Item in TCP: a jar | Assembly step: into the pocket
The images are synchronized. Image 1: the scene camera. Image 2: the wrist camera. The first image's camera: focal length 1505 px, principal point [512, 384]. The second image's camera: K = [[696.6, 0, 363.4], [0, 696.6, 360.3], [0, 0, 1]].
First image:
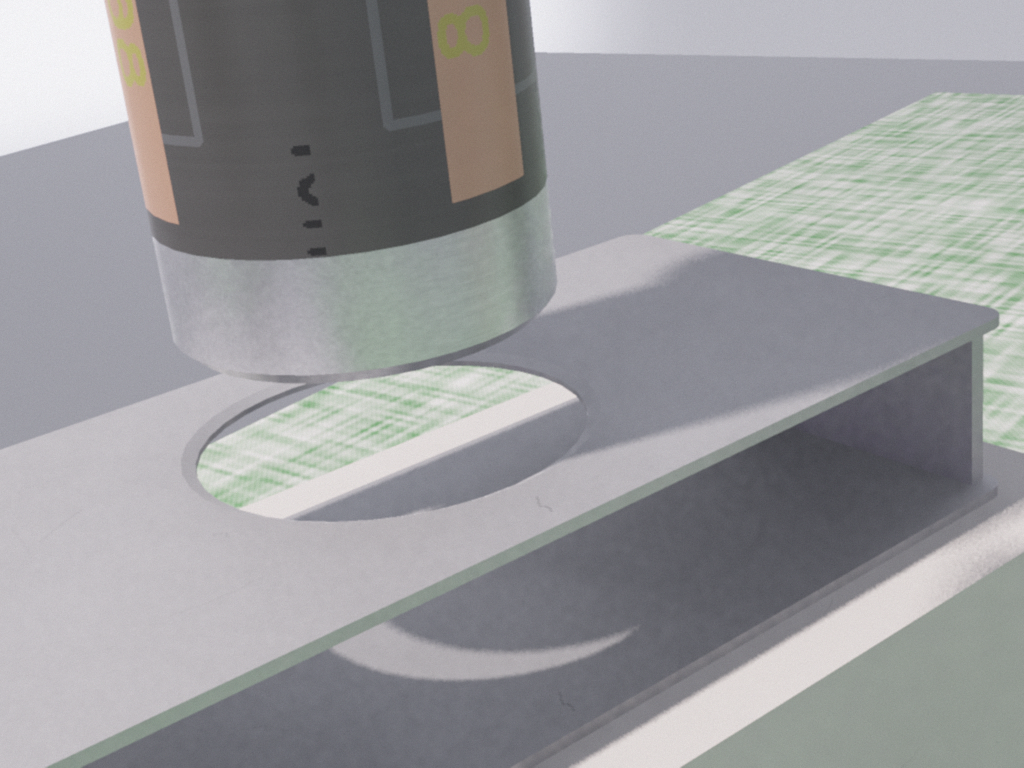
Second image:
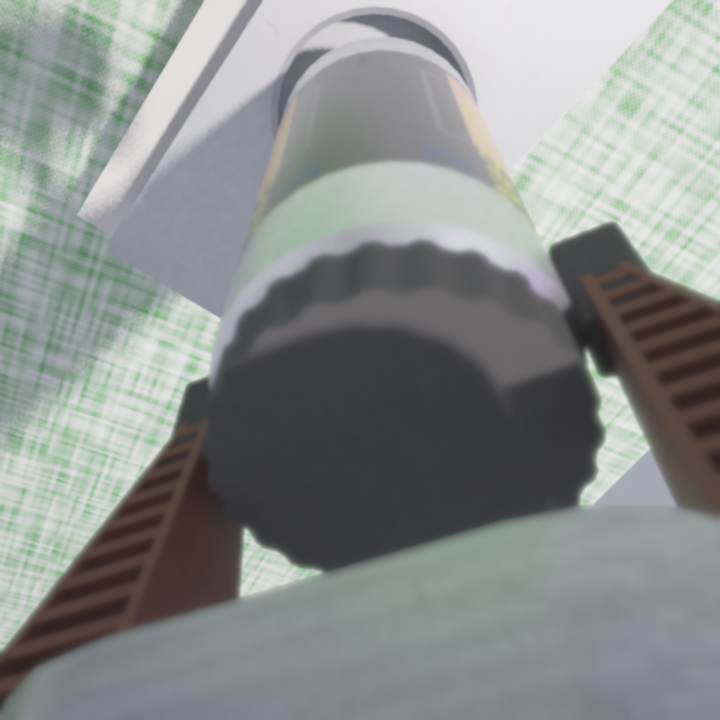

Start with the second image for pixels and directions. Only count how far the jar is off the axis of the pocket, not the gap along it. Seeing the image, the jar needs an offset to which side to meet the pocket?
The left
